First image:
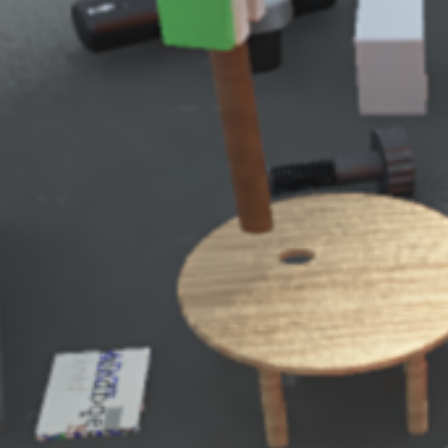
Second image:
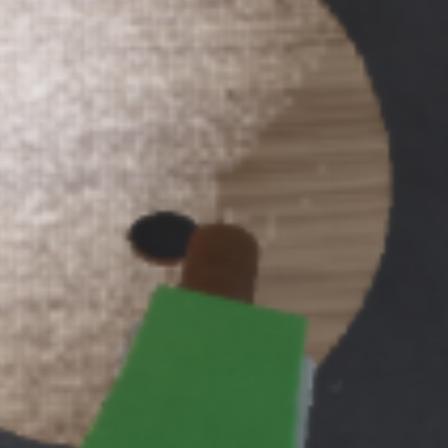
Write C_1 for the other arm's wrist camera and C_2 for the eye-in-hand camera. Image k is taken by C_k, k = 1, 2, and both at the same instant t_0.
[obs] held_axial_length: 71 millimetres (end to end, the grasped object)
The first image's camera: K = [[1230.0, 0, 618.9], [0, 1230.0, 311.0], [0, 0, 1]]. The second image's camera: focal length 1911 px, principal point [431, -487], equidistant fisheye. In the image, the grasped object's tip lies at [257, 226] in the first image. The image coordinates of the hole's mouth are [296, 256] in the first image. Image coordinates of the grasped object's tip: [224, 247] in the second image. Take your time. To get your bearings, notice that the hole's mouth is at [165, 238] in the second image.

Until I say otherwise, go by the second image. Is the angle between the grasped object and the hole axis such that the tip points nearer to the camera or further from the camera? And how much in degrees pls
Further, 2 degrees
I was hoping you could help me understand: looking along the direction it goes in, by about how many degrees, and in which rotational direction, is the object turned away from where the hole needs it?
15° clockwise
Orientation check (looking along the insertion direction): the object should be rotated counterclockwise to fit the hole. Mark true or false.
True
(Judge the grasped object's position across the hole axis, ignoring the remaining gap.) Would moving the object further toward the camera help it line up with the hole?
No
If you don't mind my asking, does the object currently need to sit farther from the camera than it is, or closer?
farther
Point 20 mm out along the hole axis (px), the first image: [289, 191]
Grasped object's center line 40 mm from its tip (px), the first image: [234, 86]
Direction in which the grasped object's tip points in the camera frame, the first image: [-0.05, 0.77, 0.63]
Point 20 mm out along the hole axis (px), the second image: [146, 294]
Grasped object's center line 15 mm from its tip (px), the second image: [216, 287]
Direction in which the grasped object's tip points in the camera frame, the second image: [-0.04, 0.07, 1.00]
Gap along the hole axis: 11.7 mm
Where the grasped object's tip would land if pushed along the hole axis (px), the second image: [232, 217]
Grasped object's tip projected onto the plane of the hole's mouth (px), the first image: [261, 264]
